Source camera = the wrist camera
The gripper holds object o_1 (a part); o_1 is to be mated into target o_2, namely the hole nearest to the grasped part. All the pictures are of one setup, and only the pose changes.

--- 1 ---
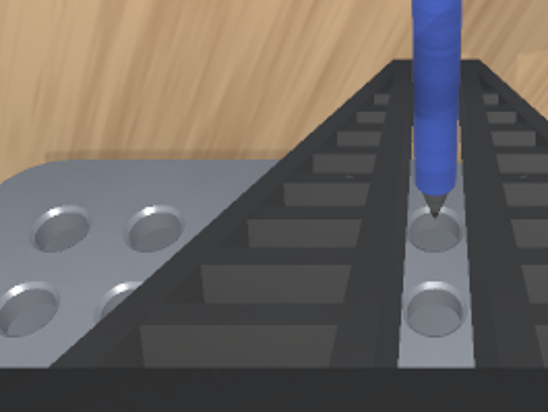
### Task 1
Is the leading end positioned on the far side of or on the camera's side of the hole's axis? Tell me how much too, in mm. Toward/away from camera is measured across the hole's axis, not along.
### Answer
2.2 mm to the far side
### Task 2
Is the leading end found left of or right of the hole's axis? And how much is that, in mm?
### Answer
0.0 mm
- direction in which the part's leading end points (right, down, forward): [-0.01, 0.75, 0.66]

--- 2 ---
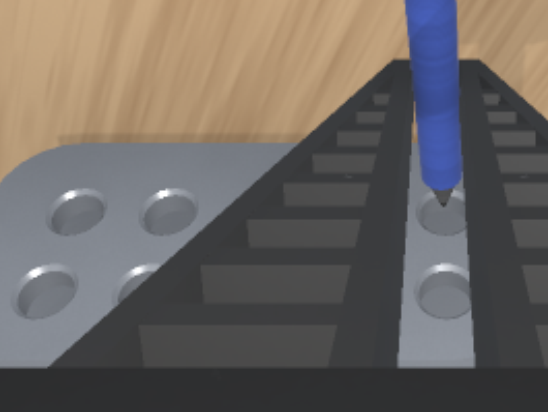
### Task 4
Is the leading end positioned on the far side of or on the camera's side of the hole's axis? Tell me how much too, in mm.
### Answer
1.5 mm to the far side
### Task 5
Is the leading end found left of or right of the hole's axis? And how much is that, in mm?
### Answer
0.3 mm left
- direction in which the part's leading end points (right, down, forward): [0.05, 0.69, 0.73]

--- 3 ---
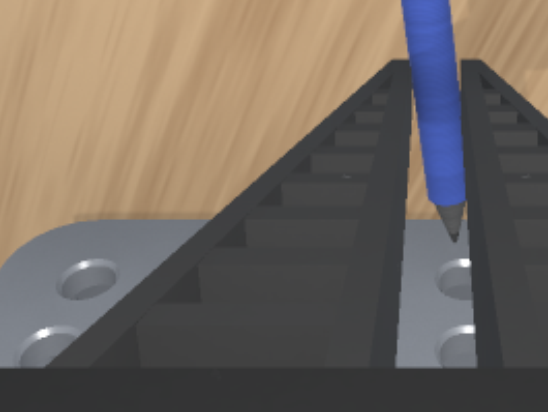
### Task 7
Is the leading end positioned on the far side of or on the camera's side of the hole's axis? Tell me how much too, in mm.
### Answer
1.6 mm to the camera's side
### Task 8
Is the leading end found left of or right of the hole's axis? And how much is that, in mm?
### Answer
2.2 mm left
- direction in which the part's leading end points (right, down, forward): [0.11, 0.90, 0.42]

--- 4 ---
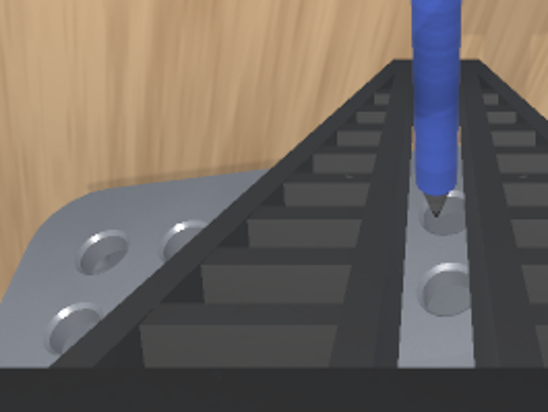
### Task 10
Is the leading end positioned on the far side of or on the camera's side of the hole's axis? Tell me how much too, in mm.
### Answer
1.7 mm to the camera's side
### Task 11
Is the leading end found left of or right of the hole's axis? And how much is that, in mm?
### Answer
2.5 mm left
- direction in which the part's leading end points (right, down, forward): [0.00, 0.75, 0.66]

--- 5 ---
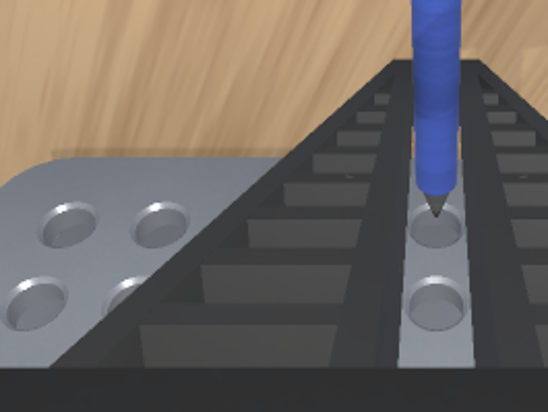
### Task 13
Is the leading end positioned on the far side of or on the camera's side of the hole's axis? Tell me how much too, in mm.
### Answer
0.0 mm
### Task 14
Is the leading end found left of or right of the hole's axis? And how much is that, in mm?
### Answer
0.0 mm
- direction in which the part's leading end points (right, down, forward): [0.00, 0.75, 0.66]

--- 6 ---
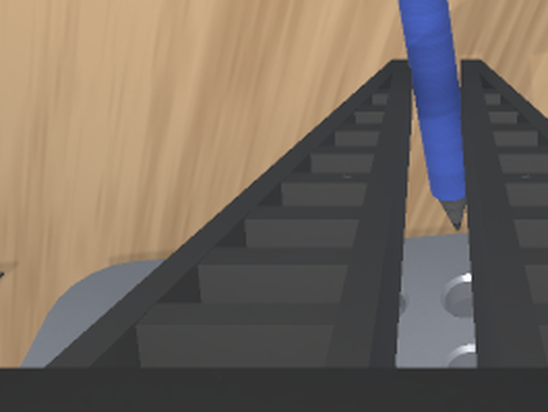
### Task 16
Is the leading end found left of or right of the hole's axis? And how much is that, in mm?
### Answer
0.3 mm left
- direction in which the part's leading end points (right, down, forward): [0.13, 0.83, 0.54]

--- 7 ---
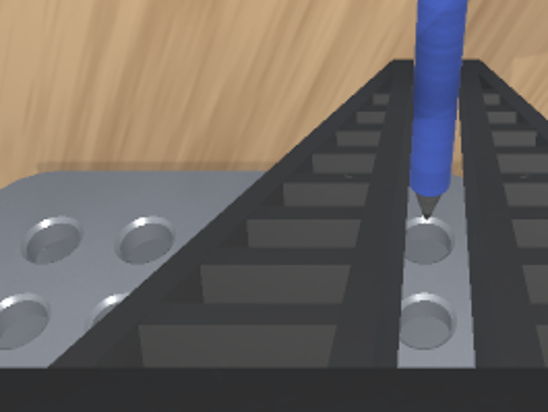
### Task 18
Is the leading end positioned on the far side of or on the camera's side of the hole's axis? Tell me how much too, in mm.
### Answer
2.8 mm to the far side
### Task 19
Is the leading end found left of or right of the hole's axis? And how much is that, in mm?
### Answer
0.4 mm right
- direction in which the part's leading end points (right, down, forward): [-0.06, 0.77, 0.64]

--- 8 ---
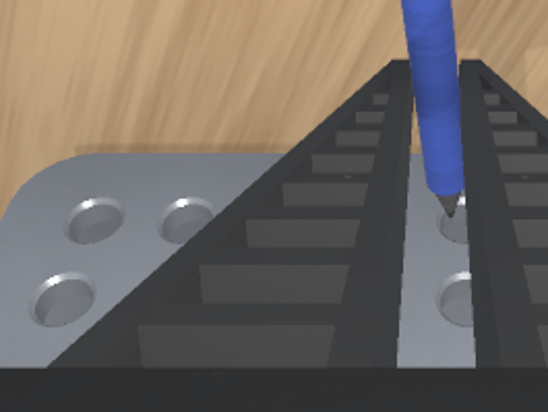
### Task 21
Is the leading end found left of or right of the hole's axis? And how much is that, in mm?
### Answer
3.1 mm left
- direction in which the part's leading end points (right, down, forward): [0.09, 0.75, 0.65]
